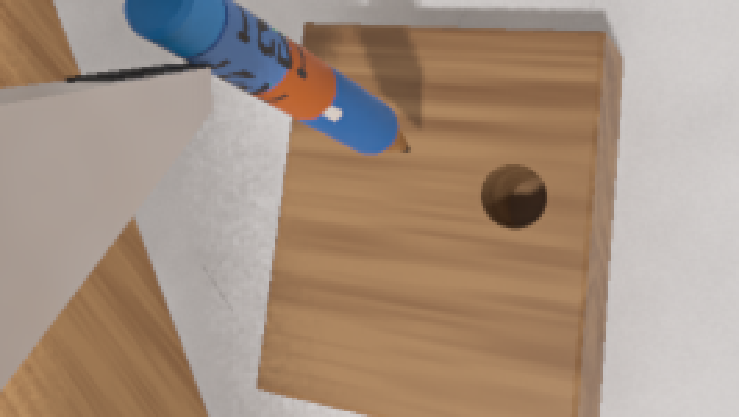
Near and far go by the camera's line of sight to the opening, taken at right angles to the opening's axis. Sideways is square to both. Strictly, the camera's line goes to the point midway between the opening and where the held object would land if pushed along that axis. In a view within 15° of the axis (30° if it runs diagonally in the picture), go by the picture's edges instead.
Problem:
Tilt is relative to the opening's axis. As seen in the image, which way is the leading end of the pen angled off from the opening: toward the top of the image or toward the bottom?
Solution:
bottom
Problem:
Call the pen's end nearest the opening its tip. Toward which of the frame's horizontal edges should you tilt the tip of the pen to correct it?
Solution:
Toward the top edge
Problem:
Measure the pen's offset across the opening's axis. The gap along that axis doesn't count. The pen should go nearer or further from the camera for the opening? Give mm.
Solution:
Nearer, 18.7 mm.
